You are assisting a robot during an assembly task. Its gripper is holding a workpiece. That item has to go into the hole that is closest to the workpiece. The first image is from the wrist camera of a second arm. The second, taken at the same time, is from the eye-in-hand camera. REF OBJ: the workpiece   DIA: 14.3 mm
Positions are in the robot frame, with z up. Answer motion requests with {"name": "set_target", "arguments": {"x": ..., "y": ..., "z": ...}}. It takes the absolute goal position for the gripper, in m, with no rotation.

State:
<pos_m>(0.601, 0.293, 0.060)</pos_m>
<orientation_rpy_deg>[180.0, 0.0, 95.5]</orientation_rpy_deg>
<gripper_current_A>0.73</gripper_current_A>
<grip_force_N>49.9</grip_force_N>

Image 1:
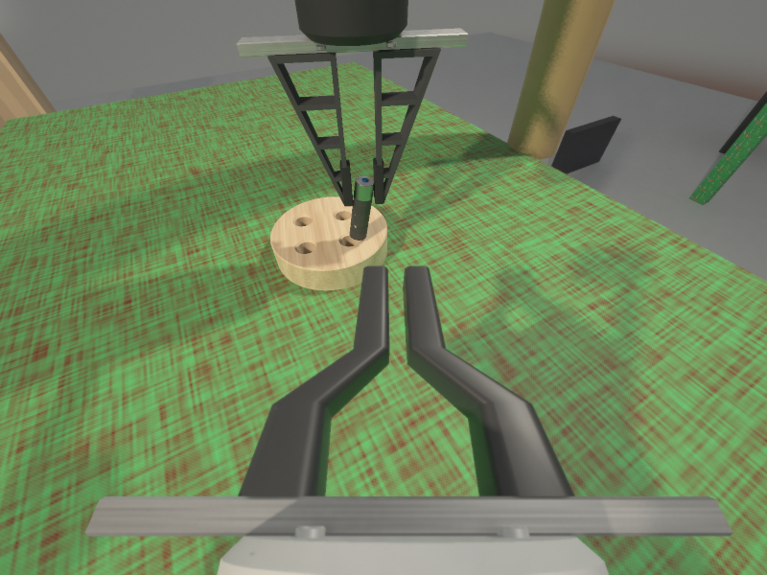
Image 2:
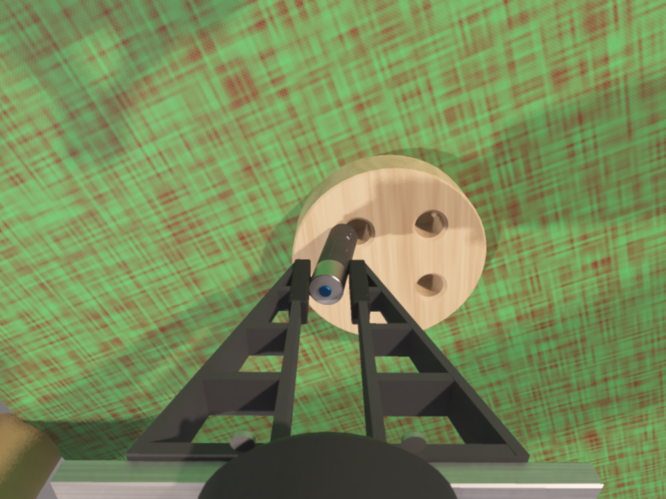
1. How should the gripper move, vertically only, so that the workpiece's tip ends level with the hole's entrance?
{"name": "set_target", "arguments": {"x": 0.601, "y": 0.293, "z": 0.056}}

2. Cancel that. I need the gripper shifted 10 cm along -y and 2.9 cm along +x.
{"name": "set_target", "arguments": {"x": 0.630, "y": 0.193, "z": 0.060}}
